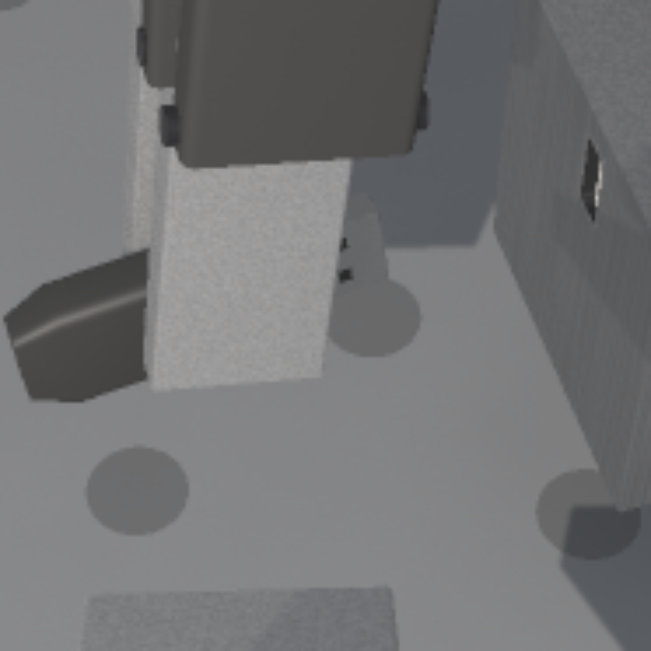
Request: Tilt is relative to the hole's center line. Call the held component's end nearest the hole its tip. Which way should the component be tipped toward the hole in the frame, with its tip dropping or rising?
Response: dropping
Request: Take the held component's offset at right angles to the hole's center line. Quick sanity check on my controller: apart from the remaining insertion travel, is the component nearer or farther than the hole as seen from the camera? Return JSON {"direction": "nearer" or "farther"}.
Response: {"direction": "farther"}
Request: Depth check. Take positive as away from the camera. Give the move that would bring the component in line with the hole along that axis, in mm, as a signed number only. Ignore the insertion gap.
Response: -2.9
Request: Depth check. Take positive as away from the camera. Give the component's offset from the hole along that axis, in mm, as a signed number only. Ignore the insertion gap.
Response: +2.9
